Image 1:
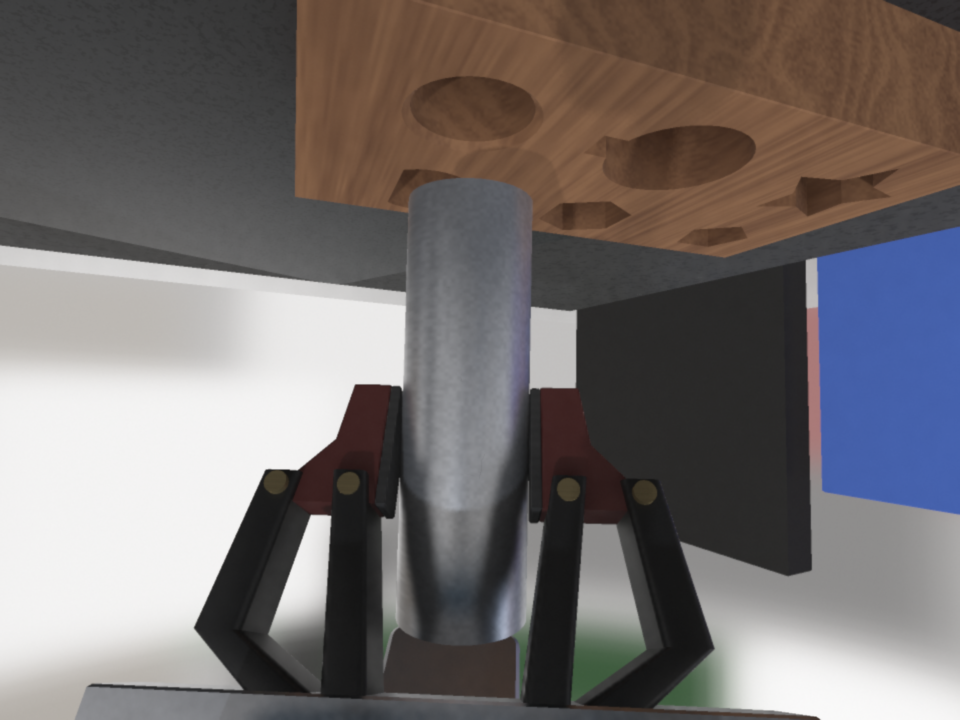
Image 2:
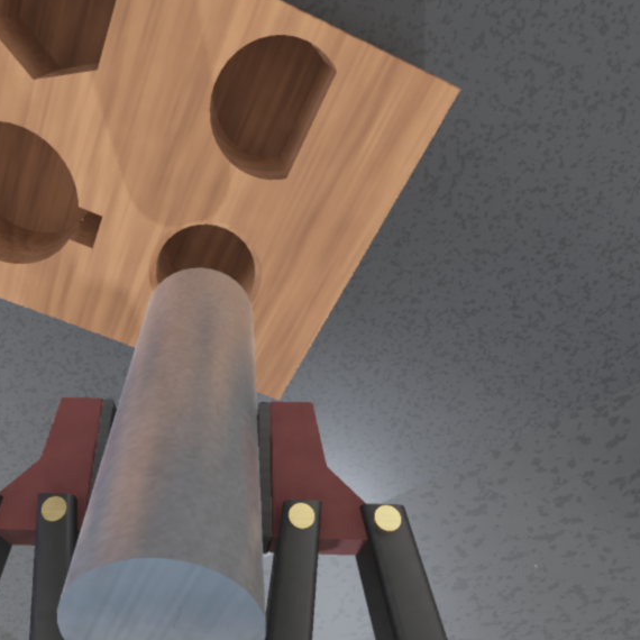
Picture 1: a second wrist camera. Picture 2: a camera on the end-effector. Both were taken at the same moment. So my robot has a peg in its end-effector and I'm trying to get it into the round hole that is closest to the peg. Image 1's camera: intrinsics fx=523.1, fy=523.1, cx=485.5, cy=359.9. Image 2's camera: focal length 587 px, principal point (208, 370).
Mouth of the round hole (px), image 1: (472, 119)
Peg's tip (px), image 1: (470, 203)
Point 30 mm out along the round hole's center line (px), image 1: (470, 236)
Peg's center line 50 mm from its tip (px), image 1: (466, 410)
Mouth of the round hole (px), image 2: (205, 275)
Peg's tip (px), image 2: (200, 317)
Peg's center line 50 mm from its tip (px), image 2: (186, 426)
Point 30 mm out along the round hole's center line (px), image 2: (199, 319)
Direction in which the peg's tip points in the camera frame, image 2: [0.04, -0.53, 0.84]
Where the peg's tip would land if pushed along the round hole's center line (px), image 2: (204, 284)
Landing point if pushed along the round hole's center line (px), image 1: (473, 112)
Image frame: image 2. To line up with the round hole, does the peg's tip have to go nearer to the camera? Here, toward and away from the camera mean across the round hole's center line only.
Yes
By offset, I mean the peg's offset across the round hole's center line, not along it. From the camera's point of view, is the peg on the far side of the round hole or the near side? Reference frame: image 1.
The near side
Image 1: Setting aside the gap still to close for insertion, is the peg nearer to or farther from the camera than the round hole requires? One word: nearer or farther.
nearer
